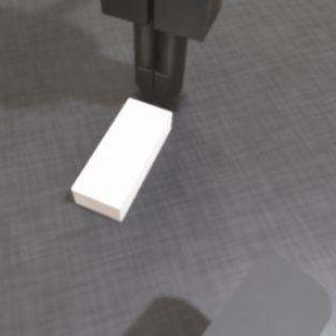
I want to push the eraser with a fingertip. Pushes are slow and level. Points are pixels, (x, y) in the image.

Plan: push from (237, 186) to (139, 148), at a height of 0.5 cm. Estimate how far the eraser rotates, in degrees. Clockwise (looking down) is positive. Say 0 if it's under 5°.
-34

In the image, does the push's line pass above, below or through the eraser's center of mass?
Above it

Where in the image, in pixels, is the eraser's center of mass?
(125, 156)
